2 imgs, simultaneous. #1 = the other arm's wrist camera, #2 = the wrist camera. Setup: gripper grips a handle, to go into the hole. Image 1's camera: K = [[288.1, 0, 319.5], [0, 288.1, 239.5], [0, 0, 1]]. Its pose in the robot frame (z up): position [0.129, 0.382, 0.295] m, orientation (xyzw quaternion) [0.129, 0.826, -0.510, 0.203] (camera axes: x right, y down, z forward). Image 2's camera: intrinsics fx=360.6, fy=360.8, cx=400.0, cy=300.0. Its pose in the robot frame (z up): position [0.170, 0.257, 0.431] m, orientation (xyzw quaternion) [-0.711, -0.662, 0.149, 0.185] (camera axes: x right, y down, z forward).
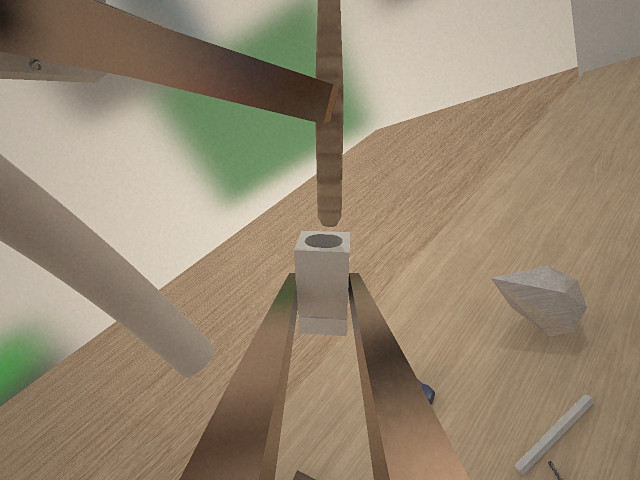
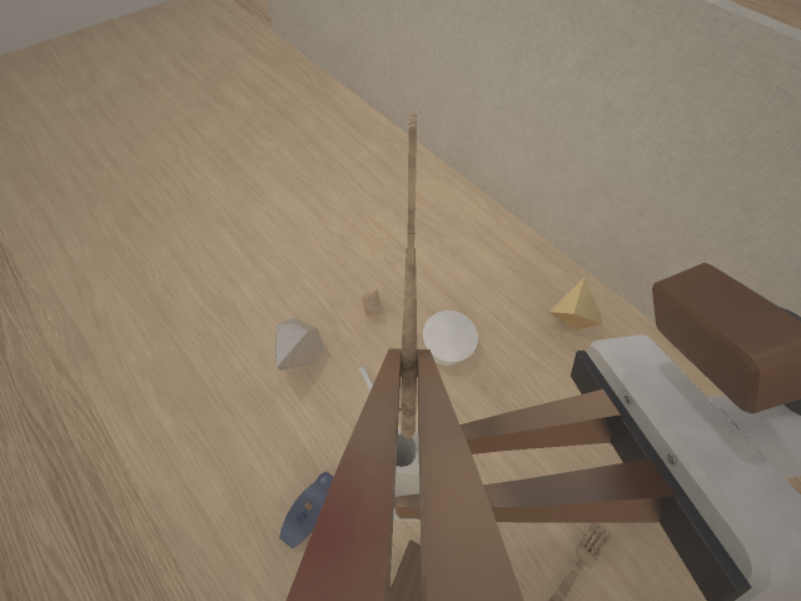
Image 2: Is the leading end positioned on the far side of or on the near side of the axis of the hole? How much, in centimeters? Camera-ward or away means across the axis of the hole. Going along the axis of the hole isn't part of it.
0.29 cm to the far side

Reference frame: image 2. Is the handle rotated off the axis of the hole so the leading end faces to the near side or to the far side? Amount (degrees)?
0°

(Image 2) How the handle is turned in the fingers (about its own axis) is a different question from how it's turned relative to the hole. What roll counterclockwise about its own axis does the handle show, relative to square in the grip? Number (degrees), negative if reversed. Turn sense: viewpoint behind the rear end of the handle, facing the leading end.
0
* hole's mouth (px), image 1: [323, 240]
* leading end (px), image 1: [329, 224]
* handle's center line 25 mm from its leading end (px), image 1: [329, 166]
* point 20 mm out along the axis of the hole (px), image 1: [323, 198]
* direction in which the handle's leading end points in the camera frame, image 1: [0.02, 0.89, 0.45]
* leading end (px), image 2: [408, 433]
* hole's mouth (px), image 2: [401, 449]
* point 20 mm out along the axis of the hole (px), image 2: [401, 424]
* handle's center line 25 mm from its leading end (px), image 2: [408, 399]
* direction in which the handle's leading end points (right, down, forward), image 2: [0.00, 0.81, 0.59]
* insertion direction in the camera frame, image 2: [0.01, 0.81, 0.59]
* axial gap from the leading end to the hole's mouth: 0.92 cm
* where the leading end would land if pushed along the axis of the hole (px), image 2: [408, 444]
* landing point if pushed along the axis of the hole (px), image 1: [329, 243]

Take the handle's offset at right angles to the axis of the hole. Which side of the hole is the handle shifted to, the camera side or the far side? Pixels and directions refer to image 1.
The camera side, 3.2 mm.

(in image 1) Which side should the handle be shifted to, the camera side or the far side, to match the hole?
The far side, 3.2 mm.
